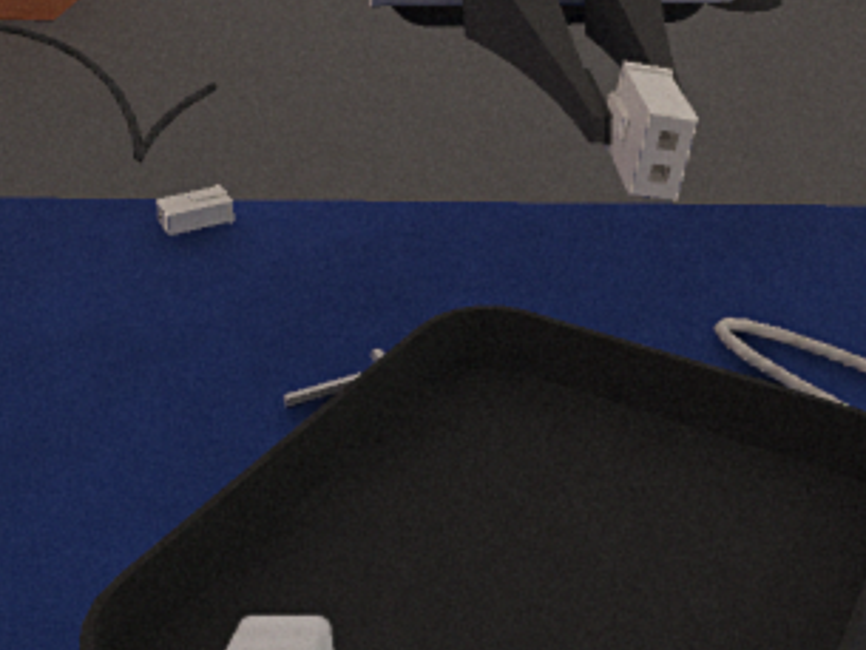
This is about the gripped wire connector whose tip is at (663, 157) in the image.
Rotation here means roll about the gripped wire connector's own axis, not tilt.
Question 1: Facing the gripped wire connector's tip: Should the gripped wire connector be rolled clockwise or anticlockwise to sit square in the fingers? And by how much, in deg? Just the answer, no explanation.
anticlockwise, 11°
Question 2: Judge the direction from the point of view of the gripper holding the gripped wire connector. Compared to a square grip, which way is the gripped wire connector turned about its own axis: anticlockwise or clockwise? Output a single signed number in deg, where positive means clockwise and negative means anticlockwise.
-11
